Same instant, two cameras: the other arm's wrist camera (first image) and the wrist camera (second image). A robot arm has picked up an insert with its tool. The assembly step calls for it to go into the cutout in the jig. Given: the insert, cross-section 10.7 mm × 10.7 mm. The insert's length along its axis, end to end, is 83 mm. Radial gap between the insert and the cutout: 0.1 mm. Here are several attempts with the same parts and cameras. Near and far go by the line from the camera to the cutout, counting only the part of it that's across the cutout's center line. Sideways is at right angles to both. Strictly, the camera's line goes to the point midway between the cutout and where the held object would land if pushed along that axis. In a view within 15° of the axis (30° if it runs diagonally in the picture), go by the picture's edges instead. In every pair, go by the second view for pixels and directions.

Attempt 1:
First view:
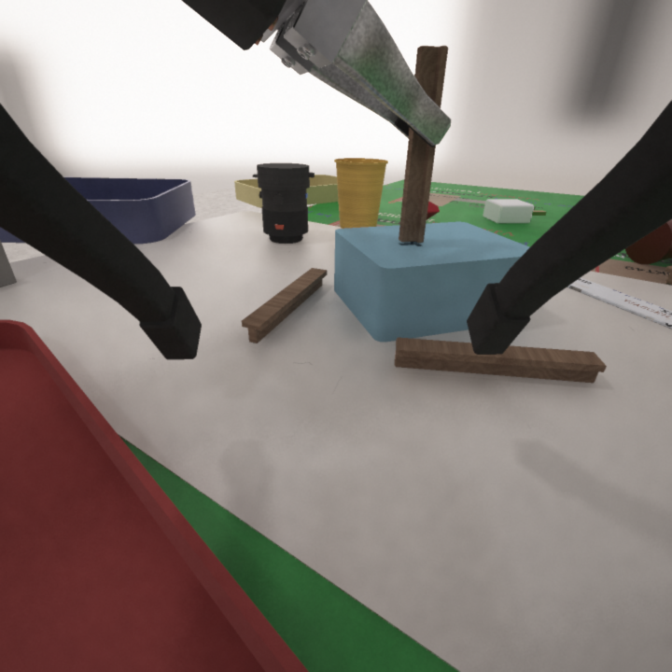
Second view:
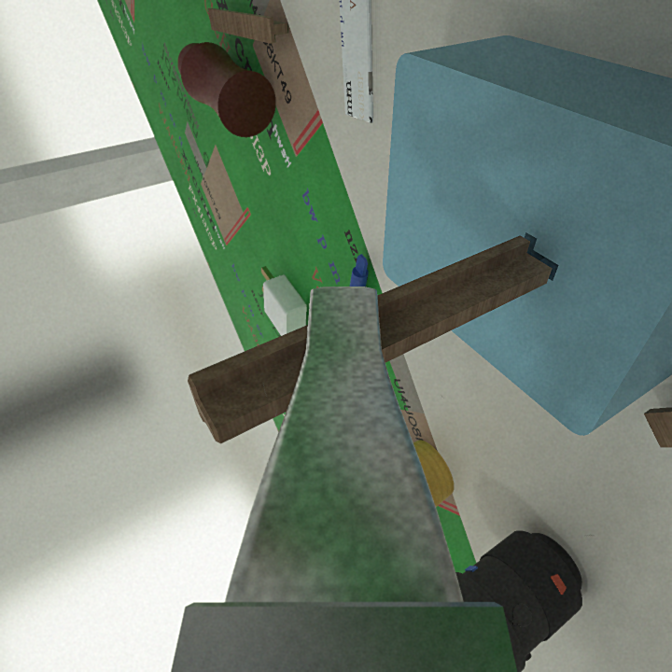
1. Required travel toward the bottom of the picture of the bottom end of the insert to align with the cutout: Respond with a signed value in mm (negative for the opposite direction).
0.0

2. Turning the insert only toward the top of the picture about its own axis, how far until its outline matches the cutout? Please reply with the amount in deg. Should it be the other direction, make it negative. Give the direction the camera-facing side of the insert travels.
0

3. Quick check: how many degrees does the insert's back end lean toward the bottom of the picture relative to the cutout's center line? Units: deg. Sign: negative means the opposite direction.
0

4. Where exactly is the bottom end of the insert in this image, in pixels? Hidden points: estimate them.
(533, 264)

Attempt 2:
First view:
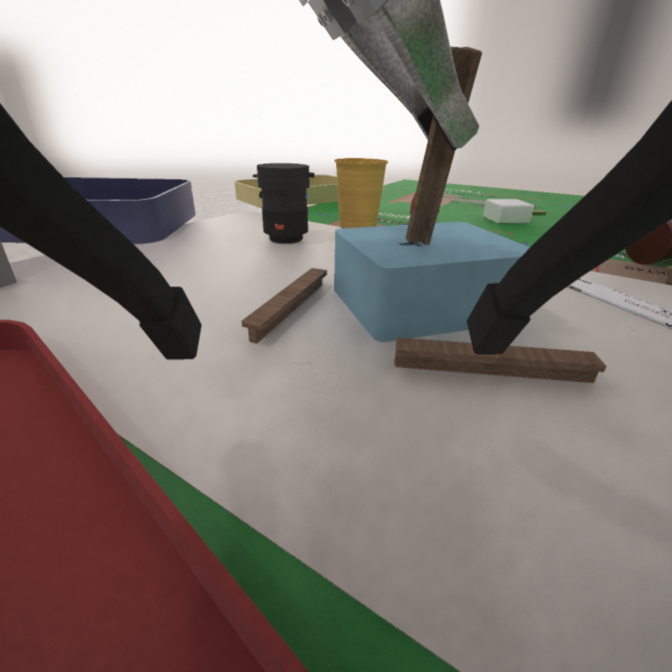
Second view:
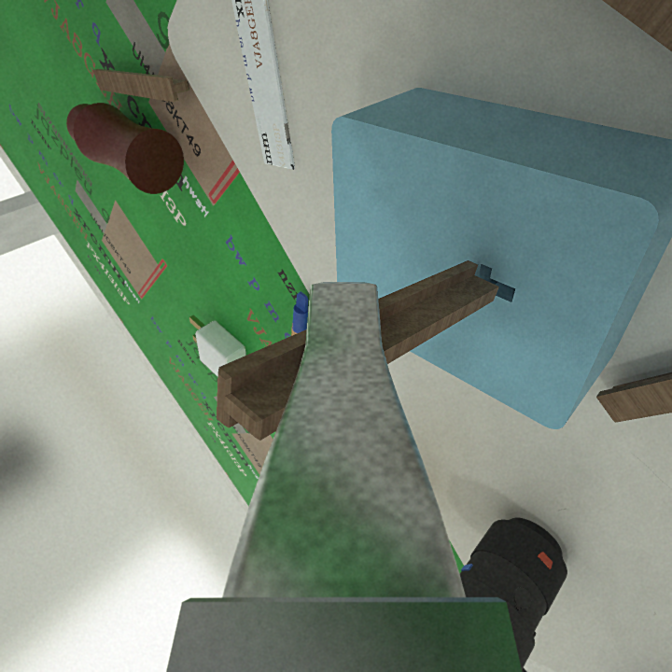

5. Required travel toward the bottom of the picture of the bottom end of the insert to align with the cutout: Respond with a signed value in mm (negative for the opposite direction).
3.4

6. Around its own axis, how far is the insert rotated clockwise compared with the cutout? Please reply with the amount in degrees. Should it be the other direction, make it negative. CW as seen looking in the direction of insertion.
2

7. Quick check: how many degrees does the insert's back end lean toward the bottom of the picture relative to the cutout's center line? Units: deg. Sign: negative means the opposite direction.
-6

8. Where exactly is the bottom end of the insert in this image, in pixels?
(479, 285)

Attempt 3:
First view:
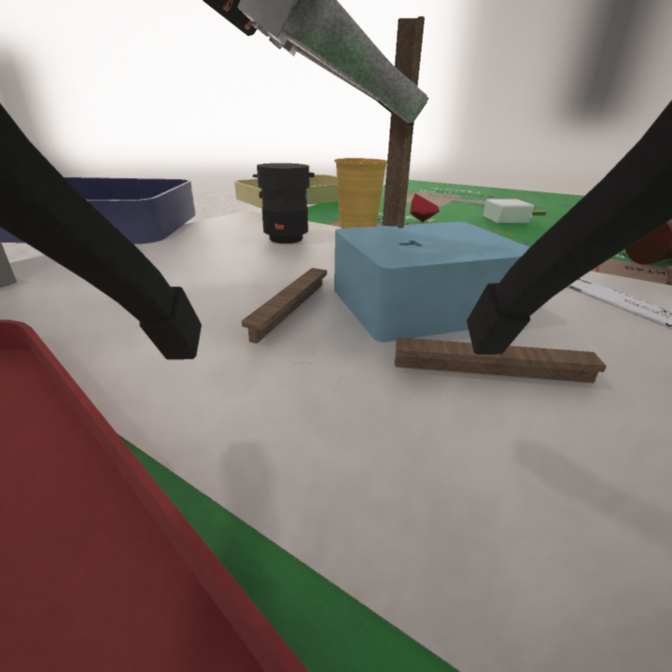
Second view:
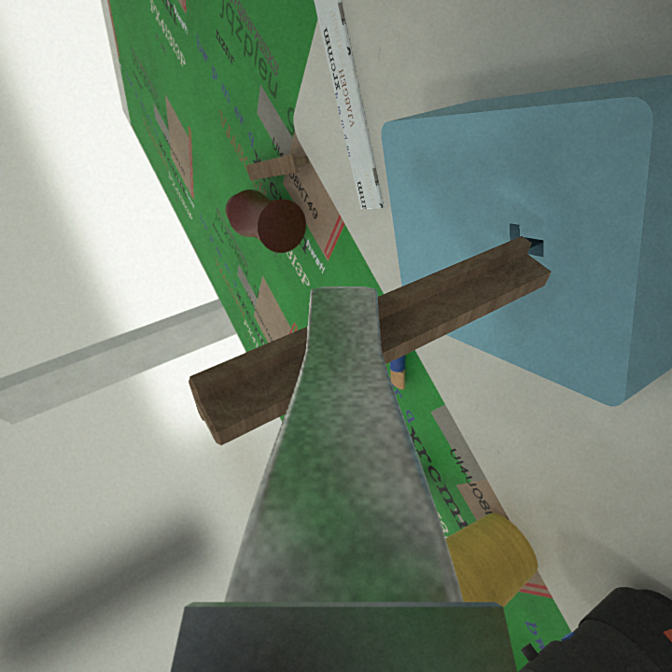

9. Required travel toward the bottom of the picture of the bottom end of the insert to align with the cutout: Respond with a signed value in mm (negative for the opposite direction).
-5.2

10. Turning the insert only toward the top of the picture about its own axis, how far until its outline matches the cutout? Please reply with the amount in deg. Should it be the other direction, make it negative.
25

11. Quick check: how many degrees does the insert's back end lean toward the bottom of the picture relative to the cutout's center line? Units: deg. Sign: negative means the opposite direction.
0

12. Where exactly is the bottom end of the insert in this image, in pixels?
(532, 265)

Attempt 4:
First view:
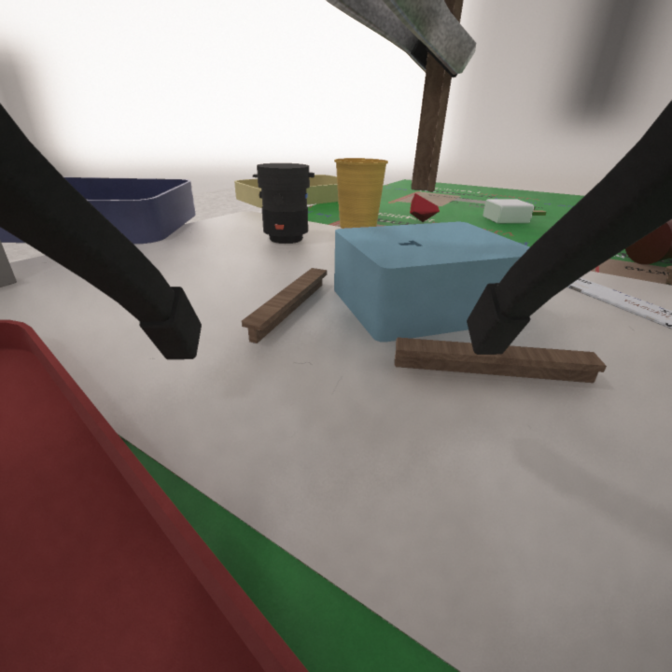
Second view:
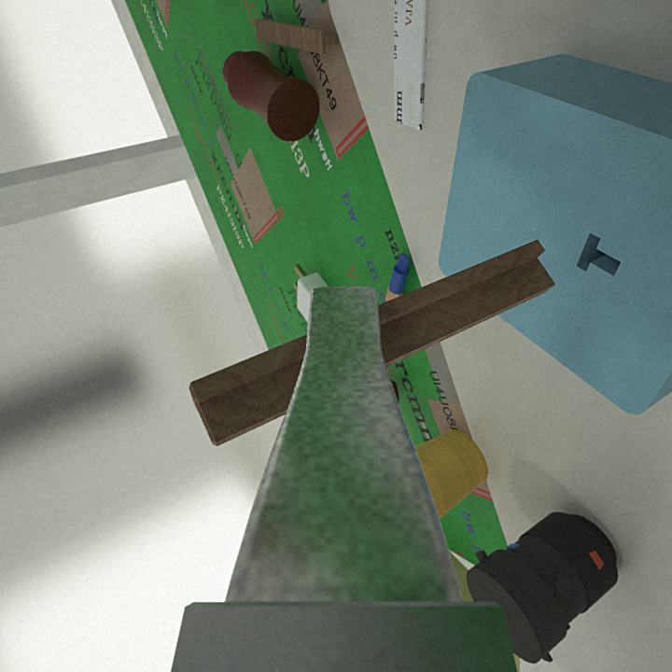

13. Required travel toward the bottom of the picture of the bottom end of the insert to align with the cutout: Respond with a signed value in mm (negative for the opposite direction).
4.4

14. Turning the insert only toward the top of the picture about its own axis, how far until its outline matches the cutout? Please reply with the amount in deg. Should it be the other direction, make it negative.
26

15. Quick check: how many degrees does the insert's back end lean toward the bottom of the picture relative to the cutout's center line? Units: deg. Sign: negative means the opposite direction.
-1

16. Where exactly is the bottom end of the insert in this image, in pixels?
(539, 269)

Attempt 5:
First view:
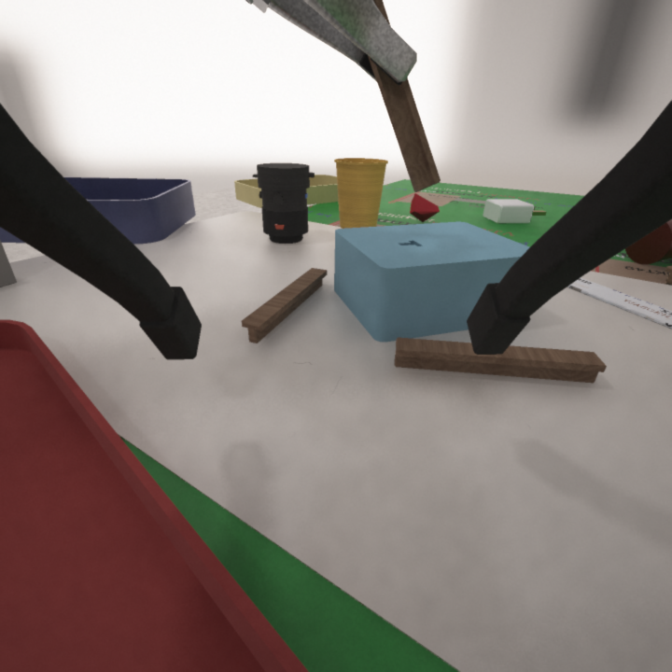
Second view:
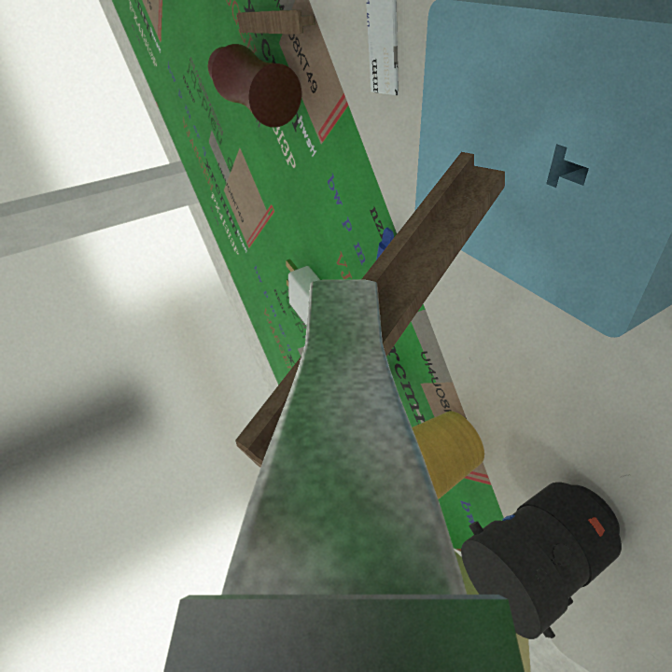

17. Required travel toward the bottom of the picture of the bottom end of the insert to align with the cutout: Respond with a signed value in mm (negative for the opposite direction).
6.1

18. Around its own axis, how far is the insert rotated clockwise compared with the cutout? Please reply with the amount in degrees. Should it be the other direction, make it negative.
1

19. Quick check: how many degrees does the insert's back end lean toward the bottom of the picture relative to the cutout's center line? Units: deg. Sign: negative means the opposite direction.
26

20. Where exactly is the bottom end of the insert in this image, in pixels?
(484, 173)
